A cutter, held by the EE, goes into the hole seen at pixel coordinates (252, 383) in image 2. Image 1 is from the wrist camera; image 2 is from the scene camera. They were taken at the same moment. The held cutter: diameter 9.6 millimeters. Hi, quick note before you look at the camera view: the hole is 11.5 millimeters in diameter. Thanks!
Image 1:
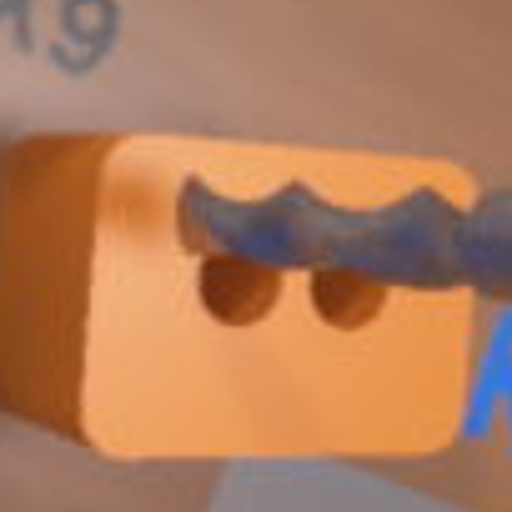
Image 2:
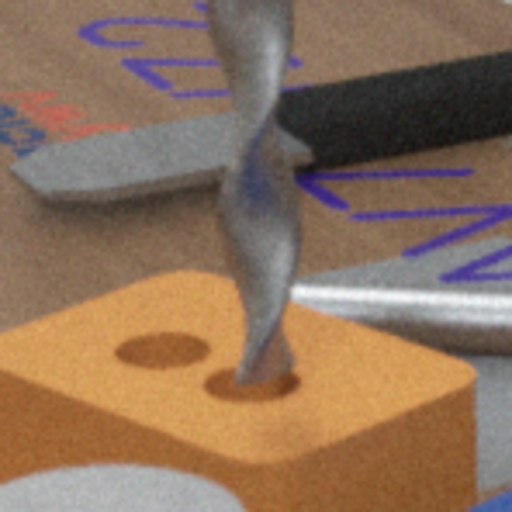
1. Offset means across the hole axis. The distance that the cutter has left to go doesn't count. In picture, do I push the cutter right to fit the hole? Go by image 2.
No
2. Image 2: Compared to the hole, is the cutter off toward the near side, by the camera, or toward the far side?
Toward the near side, 12.6 mm.
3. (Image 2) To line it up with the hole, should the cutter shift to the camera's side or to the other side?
the other side
